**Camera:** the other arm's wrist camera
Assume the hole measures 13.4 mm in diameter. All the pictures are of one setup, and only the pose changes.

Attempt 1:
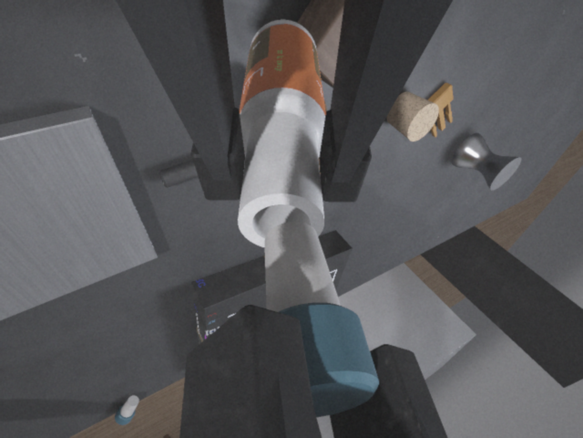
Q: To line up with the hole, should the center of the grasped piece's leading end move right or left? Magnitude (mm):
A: Left, 2.1 mm
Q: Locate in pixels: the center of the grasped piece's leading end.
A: (291, 240)
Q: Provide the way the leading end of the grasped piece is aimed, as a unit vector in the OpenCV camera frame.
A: [-0.14, -0.72, 0.68]

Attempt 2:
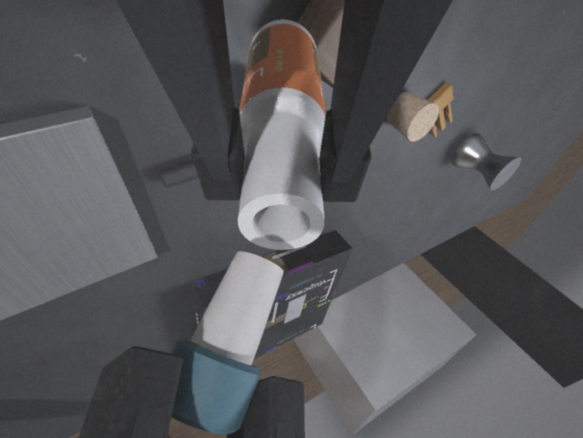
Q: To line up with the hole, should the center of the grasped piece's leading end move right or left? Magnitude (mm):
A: Right, 4.4 mm
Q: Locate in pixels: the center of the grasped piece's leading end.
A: (260, 262)
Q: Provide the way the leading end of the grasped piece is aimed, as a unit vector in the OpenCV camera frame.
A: [0.36, -0.87, 0.34]

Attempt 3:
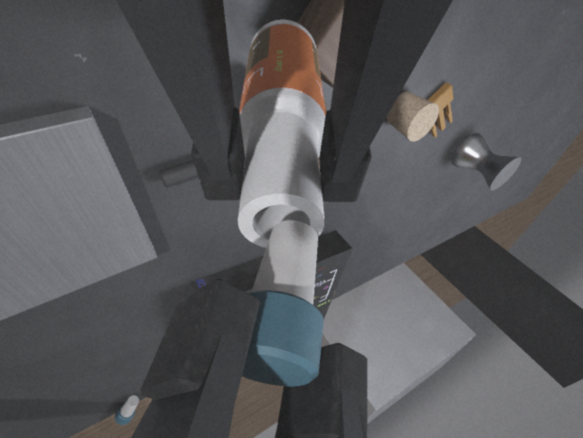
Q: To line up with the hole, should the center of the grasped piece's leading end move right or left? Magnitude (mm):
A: Left, 3.1 mm
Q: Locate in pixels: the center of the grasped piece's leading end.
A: (294, 236)
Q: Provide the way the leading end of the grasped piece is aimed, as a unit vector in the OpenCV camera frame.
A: [0.16, -0.75, 0.65]
